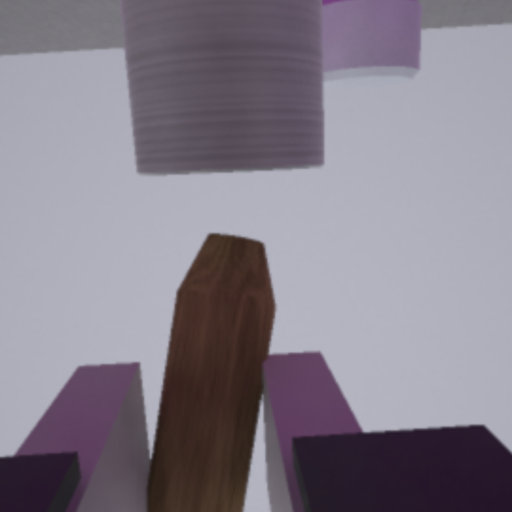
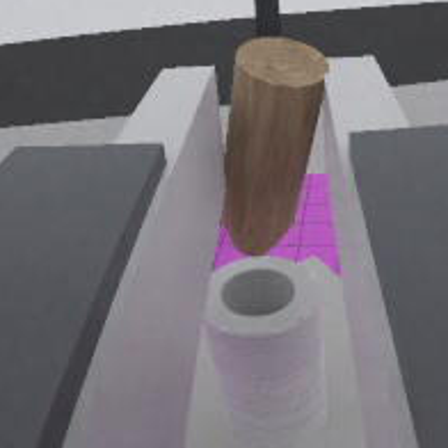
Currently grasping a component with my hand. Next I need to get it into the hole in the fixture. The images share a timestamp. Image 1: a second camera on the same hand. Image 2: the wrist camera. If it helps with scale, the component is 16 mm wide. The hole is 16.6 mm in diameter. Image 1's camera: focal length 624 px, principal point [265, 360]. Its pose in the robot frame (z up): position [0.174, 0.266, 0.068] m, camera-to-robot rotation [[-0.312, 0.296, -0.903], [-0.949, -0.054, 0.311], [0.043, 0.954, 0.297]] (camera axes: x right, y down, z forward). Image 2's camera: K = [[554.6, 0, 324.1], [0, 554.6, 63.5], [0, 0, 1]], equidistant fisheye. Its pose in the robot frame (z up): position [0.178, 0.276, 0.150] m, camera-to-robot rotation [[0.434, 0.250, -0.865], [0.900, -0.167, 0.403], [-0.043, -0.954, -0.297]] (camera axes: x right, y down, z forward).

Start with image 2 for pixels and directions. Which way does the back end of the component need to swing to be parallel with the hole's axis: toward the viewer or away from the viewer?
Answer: away

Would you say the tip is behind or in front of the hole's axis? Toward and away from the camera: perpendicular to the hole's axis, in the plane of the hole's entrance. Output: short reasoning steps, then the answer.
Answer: Image 2: tip at [252, 241], hole at [257, 291]
Image 1: tip at [236, 239], hole at [231, 171]
Let g be the gap along the axis, d the offset away from image 2's camera, and s the offset to the right in image 2
s ≈ 0.4 mm
In image 2 it looks 11.2 mm out along the axis: 0.76 g + 0.65 d = 11.2
In image 1 it looks 10.4 mm out along the axis: 1.0 g - 0.01 d = 10.4
Solving: g = 10.5 mm, d = 5.0 mm
=> behind
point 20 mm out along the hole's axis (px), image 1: [239, 305]
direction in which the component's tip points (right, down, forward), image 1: [0.16, -0.99, -0.06]
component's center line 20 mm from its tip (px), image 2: [263, 174]
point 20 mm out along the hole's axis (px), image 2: [247, 216]
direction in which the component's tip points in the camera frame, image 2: [-0.19, 0.85, 0.49]
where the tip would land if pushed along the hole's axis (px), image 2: [257, 277]
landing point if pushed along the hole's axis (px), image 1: [232, 171]

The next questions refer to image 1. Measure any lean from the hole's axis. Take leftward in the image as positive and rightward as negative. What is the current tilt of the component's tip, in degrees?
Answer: -12°

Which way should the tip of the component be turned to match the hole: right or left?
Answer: Left
